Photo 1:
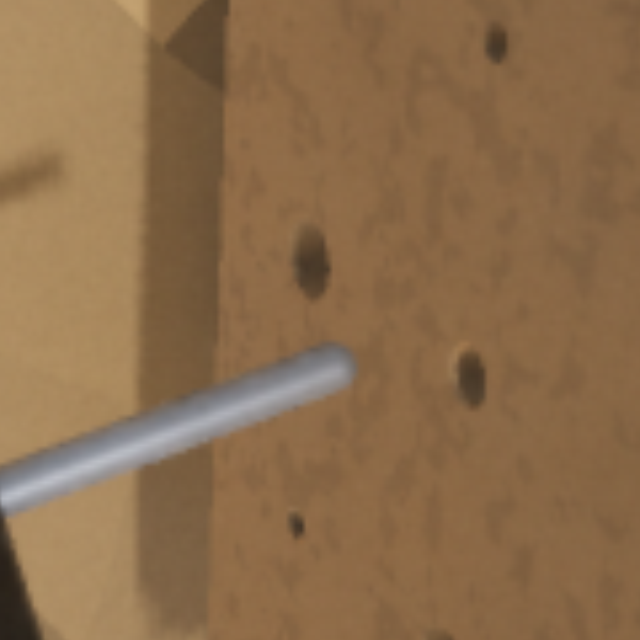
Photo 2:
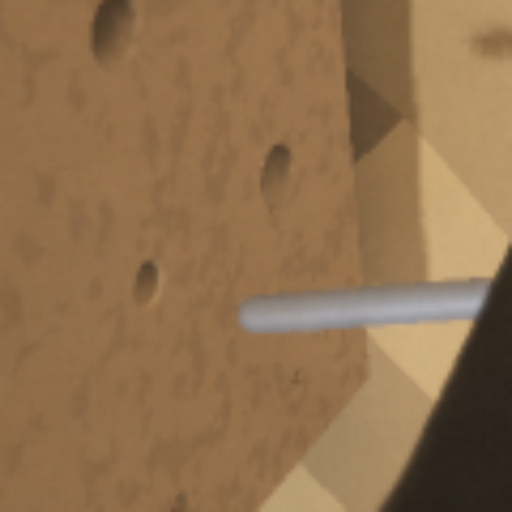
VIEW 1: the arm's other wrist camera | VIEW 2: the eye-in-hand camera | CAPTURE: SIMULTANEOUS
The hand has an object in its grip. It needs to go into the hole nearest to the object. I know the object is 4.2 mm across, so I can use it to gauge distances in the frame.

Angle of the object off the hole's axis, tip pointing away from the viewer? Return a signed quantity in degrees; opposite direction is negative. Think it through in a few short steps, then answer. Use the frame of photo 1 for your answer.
If it were straight, the object would be seen about 63° from end-on
It's seen about 70° from end-on
Its tail end leans 70 - 63 = 7° away from the viewer, so its tip points toward the viewer
Final answer: -7
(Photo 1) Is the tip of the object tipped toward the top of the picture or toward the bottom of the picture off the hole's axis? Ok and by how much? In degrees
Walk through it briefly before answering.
Tip at [352, 358]
20 mm back along its center line: [132, 442]
If it were straight, that would be at [127, 393]
The difference has a component of 49.0 px toward the bottom of the picture
At about 12.54 px/mm, that's 49.0 / 12.54 = 3.9 mm
Its tail end leans asin(3.9 / 20) = 11° that way, so its tip points toward the top of the picture
Final answer: up, 11 degrees
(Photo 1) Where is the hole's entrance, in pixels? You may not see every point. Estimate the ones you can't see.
[467, 376]
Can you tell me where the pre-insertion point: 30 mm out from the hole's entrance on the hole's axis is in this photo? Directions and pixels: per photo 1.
[135, 430]
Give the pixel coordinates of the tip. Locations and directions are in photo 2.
[241, 315]
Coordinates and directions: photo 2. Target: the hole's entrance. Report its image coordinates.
[149, 284]
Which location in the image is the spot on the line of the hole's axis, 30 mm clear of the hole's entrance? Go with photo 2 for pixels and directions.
[404, 323]
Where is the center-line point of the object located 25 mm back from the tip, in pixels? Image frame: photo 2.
[449, 300]
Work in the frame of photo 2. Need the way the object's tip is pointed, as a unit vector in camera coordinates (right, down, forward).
[-0.92, 0.11, 0.37]
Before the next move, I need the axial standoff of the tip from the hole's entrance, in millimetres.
10.3 mm
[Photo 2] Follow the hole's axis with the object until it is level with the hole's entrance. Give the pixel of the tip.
[157, 302]
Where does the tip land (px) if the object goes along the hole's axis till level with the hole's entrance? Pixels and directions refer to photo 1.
[463, 341]
